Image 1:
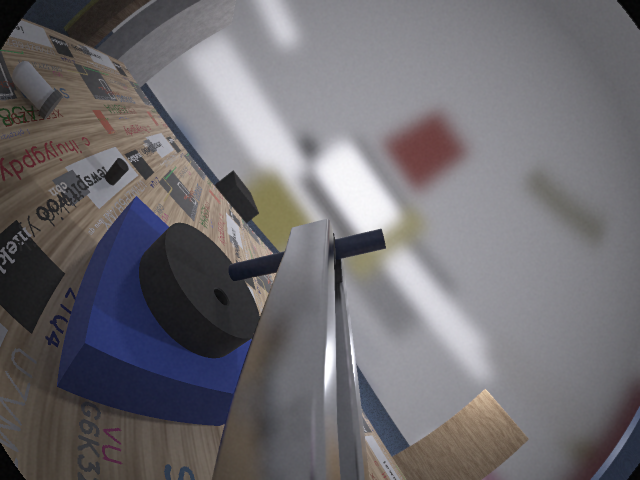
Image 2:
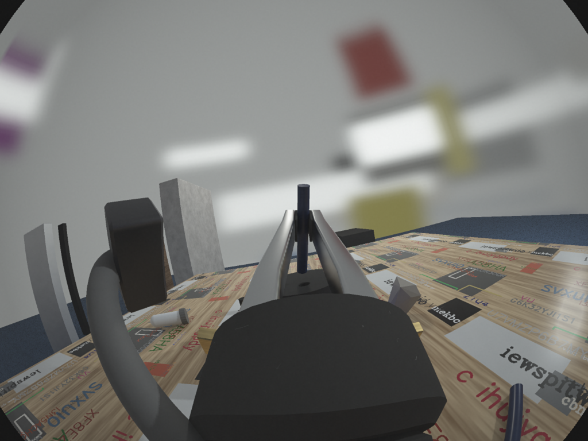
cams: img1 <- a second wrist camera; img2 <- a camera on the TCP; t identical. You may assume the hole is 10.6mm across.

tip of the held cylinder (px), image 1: (233, 272)
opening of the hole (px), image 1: (221, 296)
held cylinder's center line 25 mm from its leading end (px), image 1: (272, 263)
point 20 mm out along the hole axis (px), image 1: (249, 274)
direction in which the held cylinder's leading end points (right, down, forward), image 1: [-0.96, 0.22, 0.18]
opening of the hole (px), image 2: (303, 284)
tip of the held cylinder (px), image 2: (302, 270)
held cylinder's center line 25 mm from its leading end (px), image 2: (302, 248)
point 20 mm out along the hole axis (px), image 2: (299, 263)
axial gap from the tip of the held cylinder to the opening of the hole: 9.7 mm
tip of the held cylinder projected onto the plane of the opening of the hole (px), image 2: (303, 280)
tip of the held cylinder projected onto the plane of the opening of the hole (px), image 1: (221, 282)

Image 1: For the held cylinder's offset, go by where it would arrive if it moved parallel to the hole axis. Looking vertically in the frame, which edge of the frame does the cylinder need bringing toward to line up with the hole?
The bottom edge

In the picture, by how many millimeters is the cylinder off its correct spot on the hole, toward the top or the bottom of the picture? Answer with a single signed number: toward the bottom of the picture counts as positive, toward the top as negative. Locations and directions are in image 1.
-6.3 mm

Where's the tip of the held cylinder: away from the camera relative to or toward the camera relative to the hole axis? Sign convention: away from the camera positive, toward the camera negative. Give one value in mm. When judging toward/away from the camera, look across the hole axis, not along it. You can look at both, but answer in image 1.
11.4

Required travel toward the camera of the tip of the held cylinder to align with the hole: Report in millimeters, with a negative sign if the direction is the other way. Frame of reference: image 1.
11.4

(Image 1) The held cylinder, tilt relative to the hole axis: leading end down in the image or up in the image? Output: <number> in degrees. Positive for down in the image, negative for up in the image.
-21

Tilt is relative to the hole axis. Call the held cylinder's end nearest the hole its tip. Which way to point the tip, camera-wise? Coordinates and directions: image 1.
Toward the camera.

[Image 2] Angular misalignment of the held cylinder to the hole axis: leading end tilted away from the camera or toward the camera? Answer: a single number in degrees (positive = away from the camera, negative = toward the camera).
25
